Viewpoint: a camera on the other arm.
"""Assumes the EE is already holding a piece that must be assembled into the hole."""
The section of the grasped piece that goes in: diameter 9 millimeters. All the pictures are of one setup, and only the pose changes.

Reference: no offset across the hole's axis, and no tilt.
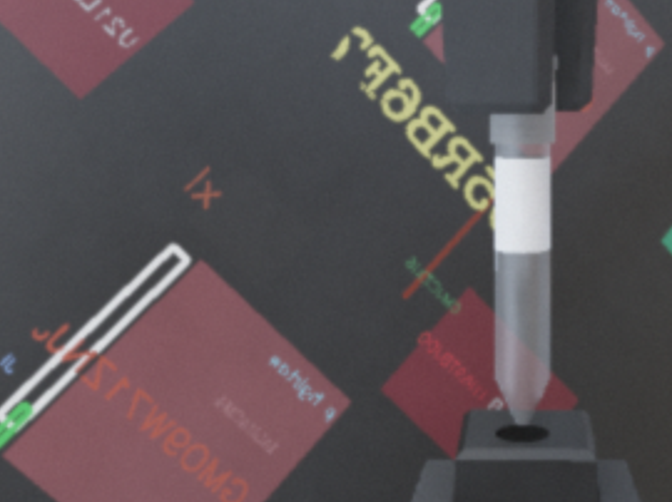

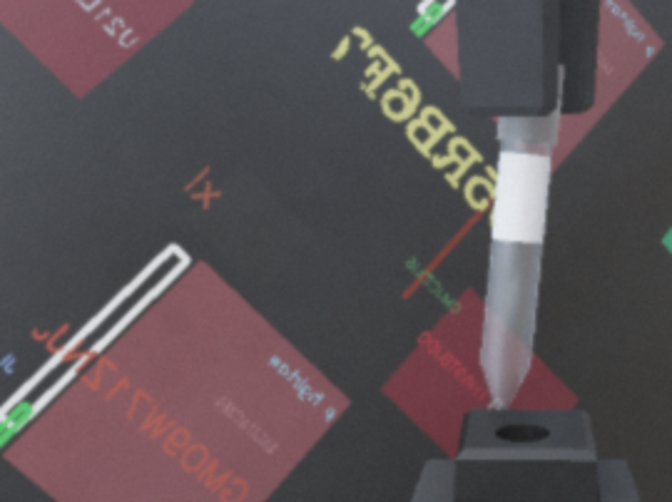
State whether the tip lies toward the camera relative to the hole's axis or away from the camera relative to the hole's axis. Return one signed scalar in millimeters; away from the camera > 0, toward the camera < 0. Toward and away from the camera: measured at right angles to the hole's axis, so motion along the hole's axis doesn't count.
9.9
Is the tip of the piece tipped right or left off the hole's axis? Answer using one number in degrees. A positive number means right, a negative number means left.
-6
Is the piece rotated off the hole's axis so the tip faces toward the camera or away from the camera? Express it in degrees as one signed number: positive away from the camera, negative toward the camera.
-7
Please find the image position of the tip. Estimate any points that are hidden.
[501, 407]
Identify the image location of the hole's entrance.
[522, 433]
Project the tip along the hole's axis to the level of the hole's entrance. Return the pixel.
[501, 415]

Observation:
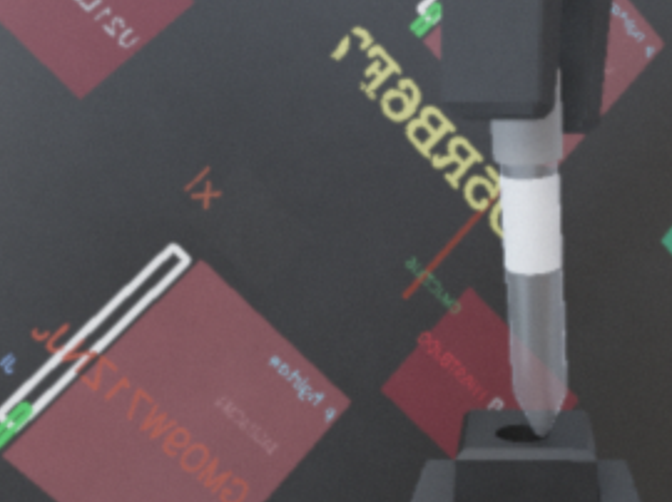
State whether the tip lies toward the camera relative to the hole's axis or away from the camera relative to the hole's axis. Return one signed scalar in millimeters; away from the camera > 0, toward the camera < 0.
-1.9
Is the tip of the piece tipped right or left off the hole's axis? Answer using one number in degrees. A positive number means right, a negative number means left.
3
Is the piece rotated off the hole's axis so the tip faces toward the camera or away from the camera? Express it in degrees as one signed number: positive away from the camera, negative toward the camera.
9
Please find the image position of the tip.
[542, 432]
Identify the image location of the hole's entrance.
[522, 433]
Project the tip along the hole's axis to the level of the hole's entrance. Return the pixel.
[542, 436]

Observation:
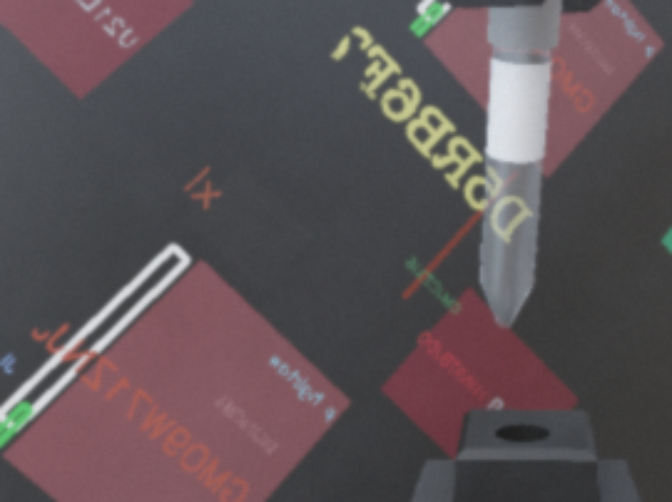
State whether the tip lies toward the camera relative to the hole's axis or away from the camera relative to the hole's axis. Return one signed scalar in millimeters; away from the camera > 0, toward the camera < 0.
1.7
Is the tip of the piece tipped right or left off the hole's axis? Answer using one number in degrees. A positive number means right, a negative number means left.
-4
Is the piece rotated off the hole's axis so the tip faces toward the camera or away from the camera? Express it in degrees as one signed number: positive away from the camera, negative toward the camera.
14
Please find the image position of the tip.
[503, 323]
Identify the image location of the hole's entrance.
[522, 433]
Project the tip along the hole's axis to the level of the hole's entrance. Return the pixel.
[504, 430]

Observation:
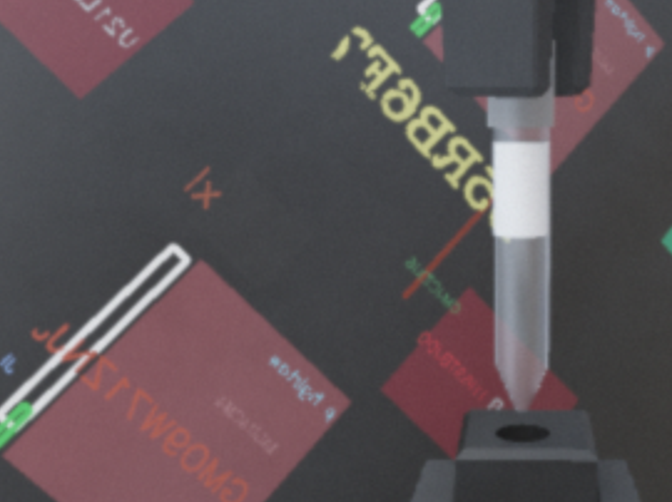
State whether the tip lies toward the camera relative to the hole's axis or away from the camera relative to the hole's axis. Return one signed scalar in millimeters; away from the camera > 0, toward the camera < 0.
-0.1
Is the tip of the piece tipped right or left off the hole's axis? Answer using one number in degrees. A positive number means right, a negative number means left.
0
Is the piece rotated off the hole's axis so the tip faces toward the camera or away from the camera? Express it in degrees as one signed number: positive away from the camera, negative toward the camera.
0
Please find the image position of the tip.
[522, 409]
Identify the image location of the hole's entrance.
[522, 433]
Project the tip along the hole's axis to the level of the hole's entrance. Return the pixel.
[522, 433]

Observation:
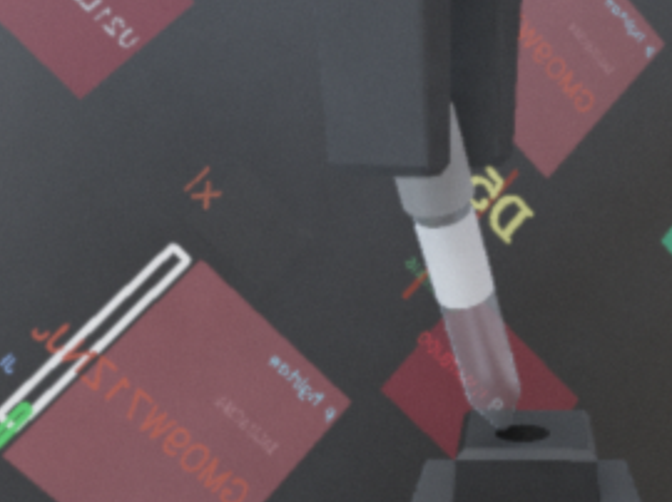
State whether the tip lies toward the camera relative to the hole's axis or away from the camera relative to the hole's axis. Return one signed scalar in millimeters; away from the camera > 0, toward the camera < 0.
1.9
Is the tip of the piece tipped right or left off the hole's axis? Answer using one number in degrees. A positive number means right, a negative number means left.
11
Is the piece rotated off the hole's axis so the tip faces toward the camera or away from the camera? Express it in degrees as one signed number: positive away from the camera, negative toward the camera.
26
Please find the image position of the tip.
[503, 425]
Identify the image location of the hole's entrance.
[522, 433]
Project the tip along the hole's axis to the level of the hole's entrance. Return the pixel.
[503, 429]
